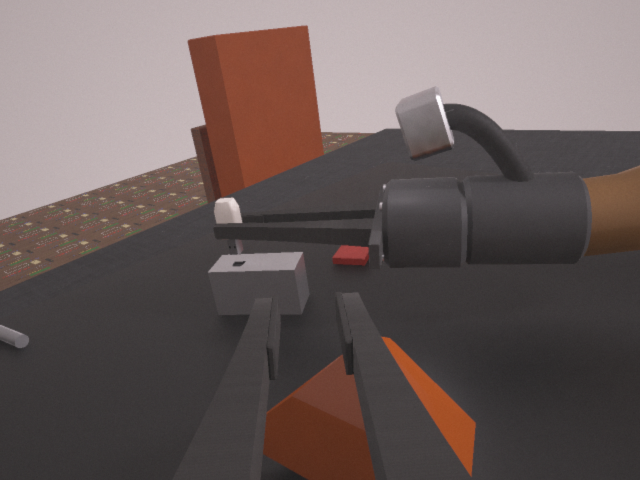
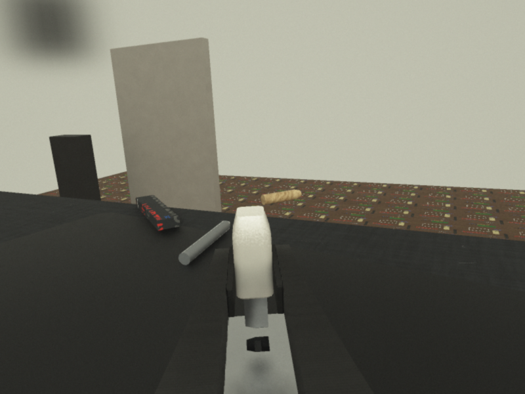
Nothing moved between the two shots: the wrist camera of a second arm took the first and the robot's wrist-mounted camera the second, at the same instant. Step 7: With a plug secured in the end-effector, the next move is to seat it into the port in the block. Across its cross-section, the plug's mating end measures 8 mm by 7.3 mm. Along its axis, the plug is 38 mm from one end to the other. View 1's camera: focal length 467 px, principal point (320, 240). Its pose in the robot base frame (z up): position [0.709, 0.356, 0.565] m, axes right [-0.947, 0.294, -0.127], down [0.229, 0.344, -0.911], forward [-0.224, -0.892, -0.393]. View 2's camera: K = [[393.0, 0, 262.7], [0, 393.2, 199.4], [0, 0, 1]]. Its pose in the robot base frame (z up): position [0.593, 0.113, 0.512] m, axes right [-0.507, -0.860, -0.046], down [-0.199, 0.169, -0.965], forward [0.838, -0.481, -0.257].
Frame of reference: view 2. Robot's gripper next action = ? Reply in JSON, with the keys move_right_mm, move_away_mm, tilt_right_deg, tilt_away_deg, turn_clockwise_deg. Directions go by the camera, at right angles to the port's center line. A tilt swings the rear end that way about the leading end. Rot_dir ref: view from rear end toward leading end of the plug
{"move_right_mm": 0.0, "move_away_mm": 0.0, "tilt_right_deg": 0, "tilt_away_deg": 0, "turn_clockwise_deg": 0}
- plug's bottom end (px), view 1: (236, 252)
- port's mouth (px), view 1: (238, 263)
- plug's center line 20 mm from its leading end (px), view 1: (230, 225)
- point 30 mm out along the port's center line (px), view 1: (229, 223)
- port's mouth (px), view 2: (257, 344)
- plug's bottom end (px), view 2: (256, 321)
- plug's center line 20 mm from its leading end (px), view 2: (253, 264)
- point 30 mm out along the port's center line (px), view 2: (253, 260)
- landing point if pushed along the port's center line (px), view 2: (257, 344)
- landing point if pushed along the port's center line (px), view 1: (238, 263)
